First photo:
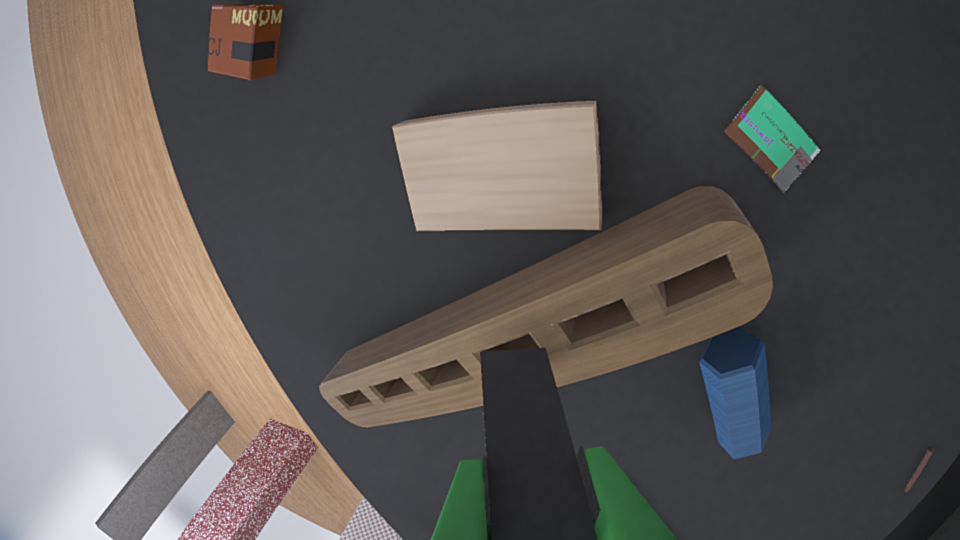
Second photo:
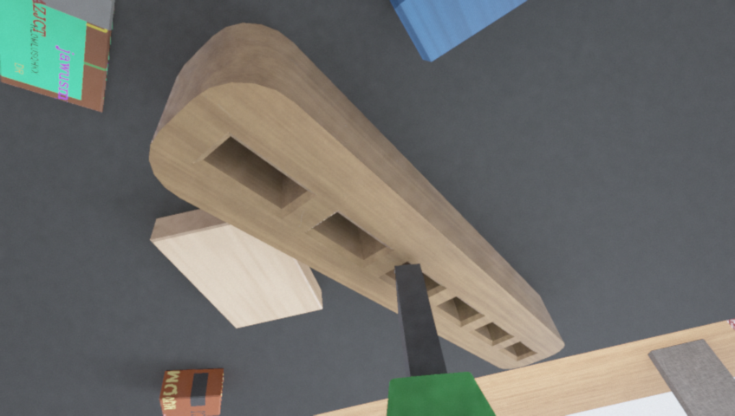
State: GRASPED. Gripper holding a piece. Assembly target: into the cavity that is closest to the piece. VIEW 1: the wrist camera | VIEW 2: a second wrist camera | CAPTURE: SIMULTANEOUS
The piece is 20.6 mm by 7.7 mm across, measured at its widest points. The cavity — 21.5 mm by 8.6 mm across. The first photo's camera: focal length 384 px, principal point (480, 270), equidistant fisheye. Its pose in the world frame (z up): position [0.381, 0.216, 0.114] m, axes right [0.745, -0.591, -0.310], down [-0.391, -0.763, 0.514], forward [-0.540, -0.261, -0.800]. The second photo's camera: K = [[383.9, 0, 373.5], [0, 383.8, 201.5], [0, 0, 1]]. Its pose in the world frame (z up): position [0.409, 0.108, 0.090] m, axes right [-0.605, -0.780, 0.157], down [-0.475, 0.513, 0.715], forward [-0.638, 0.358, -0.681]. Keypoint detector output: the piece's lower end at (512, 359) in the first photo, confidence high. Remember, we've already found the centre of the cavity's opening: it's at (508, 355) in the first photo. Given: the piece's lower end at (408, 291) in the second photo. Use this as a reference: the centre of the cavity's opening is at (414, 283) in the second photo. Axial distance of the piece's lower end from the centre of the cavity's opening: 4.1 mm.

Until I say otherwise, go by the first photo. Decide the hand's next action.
Tilt the piece's tail end 18° to the left and 11° away from the viewer, pivoting on its leading end. Turn it 34° anticlockwise, as seen from its tail end. Shift the piece 1.7 mm to the left and 3.3 mm away from the viewer. Then guide it straight in.
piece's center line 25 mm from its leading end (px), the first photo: (522, 417)
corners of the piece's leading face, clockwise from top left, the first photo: (479, 351), (545, 347), (544, 365), (481, 370)
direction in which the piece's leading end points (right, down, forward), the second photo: [-0.04, -0.44, 0.90]
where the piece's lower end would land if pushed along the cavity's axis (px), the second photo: (405, 280)
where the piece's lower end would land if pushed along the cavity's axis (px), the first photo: (516, 350)
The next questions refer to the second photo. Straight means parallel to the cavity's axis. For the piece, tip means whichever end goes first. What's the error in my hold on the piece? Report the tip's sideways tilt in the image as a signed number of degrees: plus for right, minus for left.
2°
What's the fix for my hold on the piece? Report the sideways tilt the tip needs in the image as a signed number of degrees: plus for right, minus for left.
-2°
